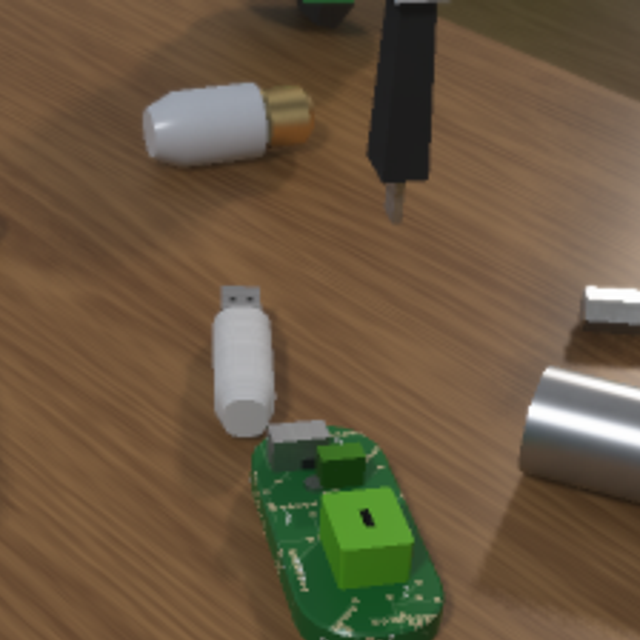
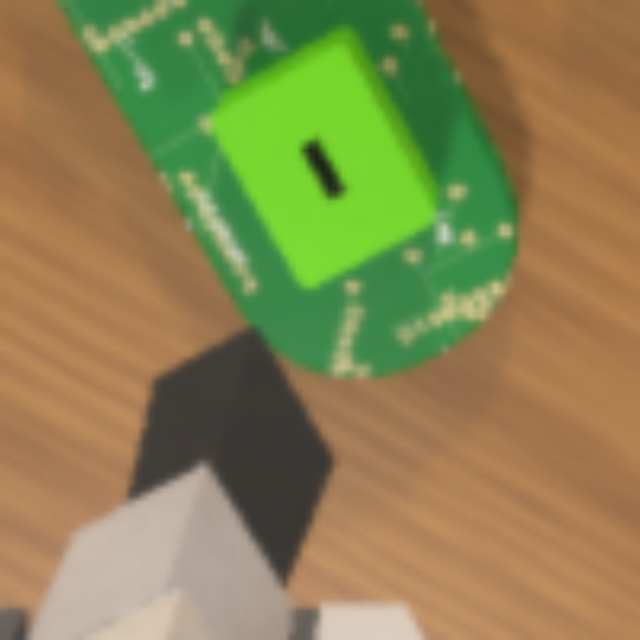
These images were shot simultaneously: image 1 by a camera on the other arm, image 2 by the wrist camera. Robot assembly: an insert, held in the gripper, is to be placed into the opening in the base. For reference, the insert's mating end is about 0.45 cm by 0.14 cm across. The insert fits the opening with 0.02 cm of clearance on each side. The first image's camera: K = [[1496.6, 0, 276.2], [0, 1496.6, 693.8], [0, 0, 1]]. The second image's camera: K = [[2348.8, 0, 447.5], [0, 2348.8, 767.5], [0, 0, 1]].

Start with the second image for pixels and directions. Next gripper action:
It's lined up and straight, so slide it straight in.
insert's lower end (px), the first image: [392, 216]
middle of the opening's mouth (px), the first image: [367, 518]
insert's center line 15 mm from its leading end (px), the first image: [401, 113]
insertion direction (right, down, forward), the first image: [-0.03, 0.71, 0.70]
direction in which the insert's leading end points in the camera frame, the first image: [-0.03, 0.71, 0.70]
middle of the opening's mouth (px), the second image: [323, 169]
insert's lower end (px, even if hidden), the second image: [258, 378]
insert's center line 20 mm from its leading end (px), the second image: [221, 500]
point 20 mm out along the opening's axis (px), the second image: [303, 233]
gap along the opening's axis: 53.9 mm
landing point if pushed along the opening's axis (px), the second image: [323, 169]
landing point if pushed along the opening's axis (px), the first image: [366, 517]
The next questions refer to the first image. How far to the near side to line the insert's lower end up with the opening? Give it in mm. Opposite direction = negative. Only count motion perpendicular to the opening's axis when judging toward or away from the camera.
0.1
